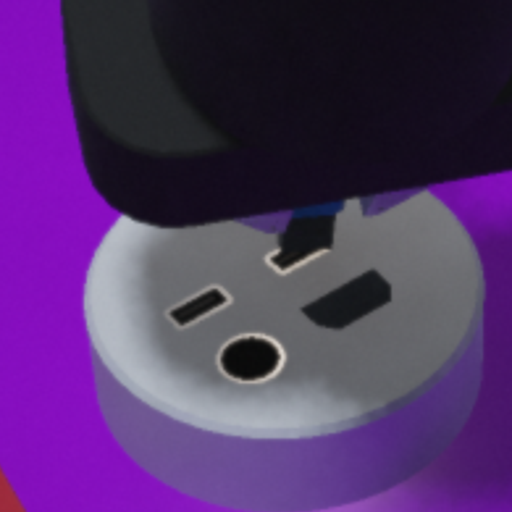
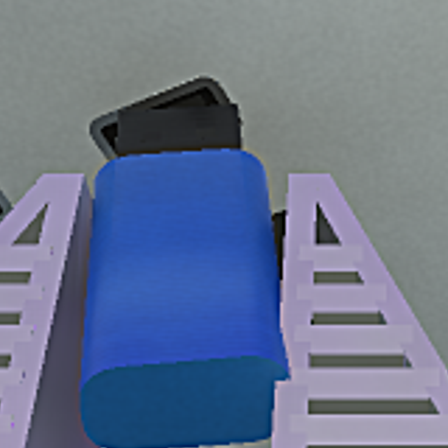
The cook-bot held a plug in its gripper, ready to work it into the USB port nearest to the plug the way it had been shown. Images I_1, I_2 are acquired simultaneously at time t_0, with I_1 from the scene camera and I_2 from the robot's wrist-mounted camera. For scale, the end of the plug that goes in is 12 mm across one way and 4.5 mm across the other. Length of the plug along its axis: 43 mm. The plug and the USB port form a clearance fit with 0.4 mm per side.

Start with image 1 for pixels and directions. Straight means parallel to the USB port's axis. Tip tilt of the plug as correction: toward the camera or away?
As correction, the tip should be tilted 5° away from the camera.

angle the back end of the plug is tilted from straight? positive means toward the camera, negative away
-5°

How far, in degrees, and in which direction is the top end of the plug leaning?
7° to the right

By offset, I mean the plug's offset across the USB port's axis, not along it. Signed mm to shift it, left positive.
1.5 mm

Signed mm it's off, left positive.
-1.5 mm

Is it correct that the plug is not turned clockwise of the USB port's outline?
No

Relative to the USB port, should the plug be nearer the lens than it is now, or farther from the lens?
Nearer
